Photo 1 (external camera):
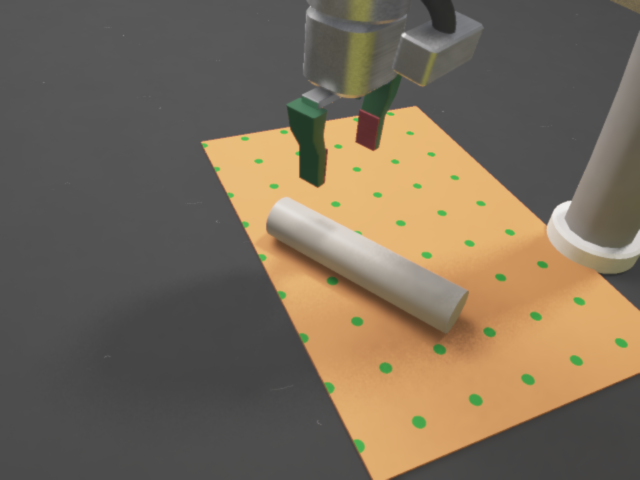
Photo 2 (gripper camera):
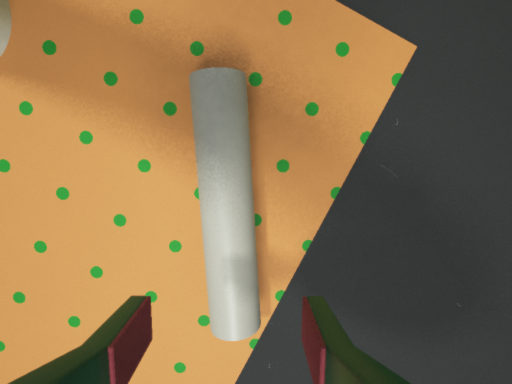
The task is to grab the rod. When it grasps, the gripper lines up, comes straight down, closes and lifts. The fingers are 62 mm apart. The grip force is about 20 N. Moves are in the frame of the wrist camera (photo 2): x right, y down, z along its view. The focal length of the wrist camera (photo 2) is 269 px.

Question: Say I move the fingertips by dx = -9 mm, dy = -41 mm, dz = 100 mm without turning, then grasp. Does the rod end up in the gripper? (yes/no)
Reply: yes
